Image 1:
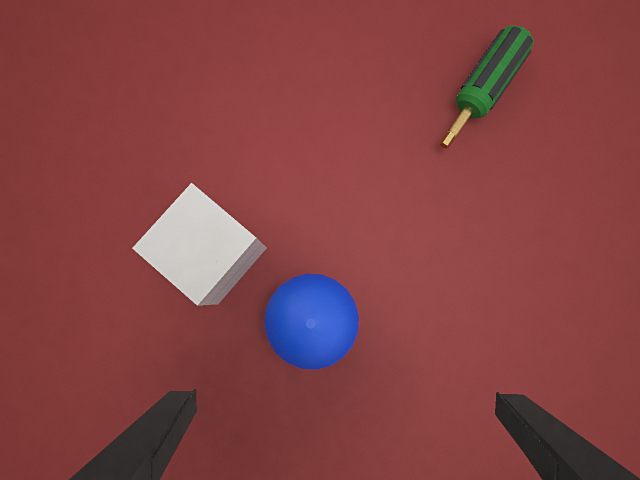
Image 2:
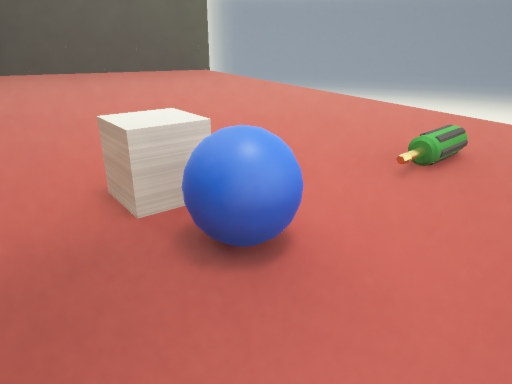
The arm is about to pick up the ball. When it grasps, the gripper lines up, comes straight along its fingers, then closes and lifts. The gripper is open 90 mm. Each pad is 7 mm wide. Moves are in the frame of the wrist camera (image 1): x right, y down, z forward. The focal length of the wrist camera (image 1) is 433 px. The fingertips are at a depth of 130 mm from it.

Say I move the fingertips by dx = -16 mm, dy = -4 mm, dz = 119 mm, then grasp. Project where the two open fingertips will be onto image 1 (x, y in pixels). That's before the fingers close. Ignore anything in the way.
(227, 316) and (383, 318)

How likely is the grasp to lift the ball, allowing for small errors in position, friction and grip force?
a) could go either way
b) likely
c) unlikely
a
